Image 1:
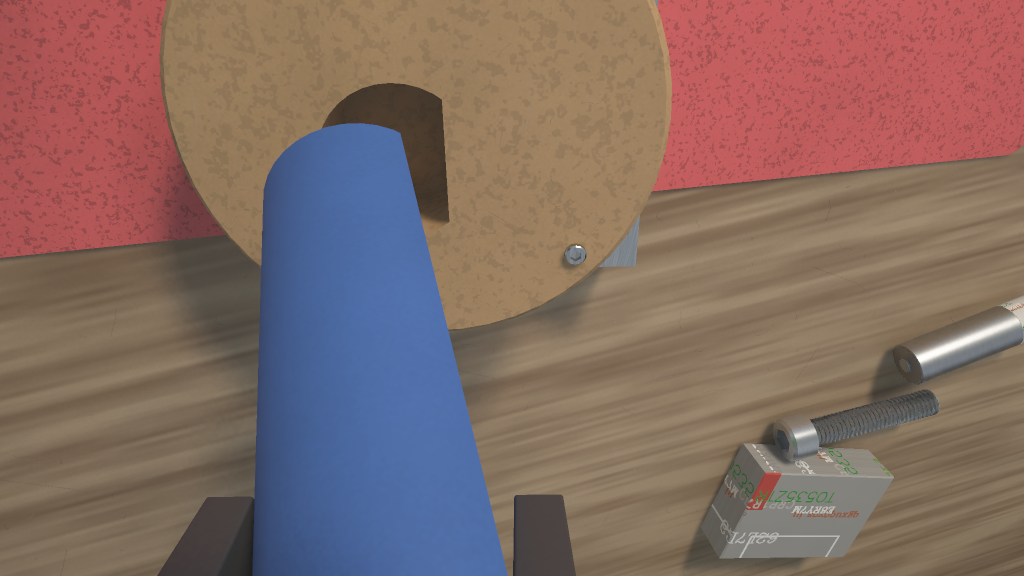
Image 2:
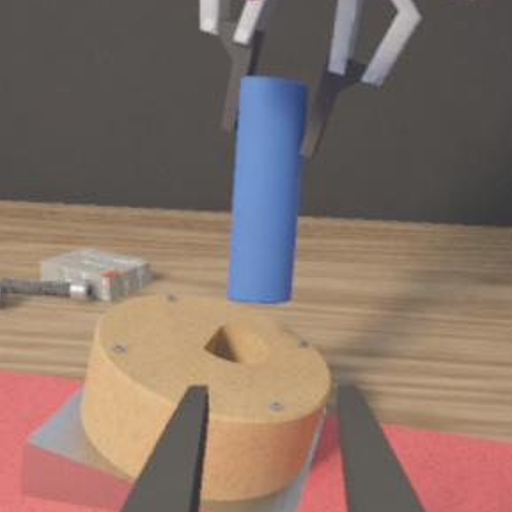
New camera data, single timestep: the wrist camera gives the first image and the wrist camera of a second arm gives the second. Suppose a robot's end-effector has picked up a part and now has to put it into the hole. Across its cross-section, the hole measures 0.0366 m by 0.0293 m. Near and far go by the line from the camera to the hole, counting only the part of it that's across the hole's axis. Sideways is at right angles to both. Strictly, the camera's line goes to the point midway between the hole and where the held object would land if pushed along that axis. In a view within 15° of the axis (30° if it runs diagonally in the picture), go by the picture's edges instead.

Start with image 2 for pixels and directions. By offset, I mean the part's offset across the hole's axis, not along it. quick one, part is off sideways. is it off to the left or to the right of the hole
to the right
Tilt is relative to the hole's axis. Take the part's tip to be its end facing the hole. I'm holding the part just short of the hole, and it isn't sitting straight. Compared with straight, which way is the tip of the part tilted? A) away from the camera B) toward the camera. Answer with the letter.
B
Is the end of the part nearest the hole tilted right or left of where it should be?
right
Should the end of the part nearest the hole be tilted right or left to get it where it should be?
left
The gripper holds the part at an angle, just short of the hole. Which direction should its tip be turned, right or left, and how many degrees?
Left, 12 degrees
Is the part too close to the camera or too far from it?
Too close
